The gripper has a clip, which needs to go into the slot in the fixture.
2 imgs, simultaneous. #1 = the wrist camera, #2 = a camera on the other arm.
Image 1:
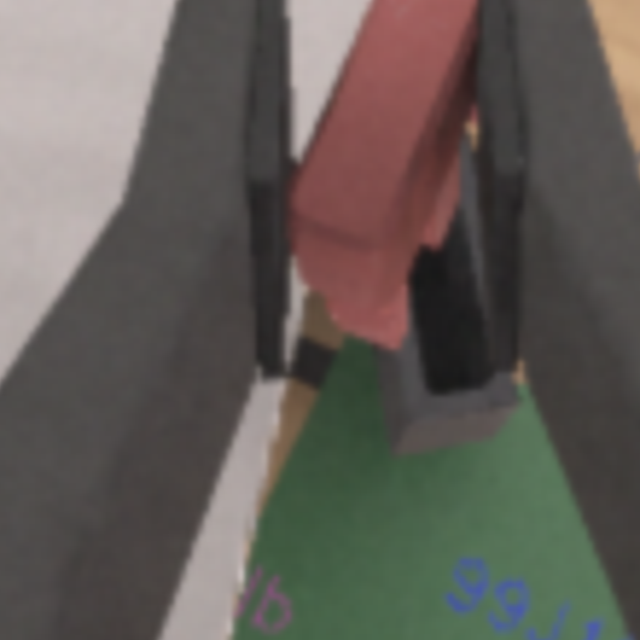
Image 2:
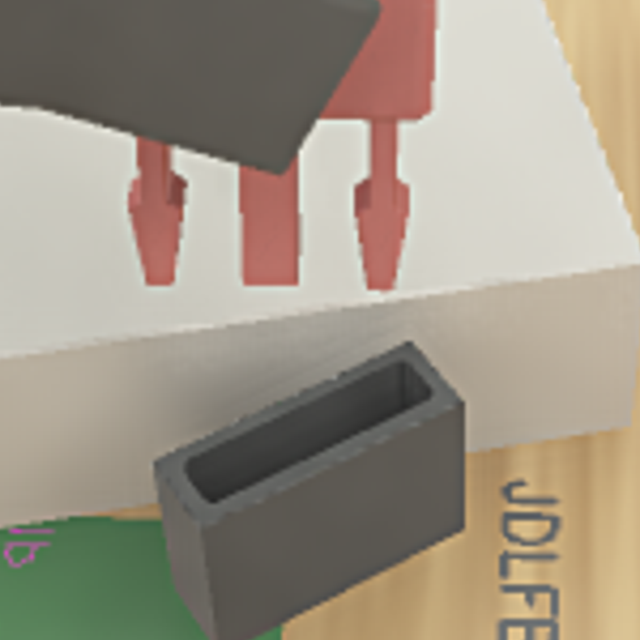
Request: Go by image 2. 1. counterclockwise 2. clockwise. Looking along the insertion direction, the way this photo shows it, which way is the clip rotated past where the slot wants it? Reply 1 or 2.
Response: 2
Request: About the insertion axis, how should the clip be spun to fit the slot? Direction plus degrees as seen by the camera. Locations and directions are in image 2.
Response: CCW 32°
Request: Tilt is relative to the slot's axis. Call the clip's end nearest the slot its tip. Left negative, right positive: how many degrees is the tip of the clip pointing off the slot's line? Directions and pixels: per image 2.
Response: -3°
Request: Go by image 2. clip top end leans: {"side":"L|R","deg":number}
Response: {"side":"R","deg":3}
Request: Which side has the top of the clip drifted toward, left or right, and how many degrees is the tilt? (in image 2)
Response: Right, 3°
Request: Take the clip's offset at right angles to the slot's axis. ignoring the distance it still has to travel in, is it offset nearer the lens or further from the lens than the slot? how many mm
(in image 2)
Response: further from the lens, 3.4 mm
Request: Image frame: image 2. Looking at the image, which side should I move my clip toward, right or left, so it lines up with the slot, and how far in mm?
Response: Right, 2.8 mm
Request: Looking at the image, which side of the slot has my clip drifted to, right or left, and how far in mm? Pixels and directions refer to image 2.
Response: Left, 2.8 mm
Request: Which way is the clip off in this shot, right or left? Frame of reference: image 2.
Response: It's off to the left.
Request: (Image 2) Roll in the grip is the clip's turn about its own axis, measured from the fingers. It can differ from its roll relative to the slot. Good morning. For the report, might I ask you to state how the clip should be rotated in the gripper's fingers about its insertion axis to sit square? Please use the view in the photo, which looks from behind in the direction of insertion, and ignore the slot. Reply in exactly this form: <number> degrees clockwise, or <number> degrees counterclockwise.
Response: 23 degrees counterclockwise
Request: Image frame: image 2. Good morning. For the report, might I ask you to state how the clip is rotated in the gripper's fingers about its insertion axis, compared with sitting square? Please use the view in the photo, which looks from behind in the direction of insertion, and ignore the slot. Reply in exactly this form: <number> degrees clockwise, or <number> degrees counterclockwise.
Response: 23 degrees clockwise
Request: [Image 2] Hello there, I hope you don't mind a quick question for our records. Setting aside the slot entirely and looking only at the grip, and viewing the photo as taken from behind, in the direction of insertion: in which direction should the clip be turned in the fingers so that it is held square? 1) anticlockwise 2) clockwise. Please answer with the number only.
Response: 1
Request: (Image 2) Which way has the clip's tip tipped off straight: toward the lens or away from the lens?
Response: Toward the lens, by 8°.
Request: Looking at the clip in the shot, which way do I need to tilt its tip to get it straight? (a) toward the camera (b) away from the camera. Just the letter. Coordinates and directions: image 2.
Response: b
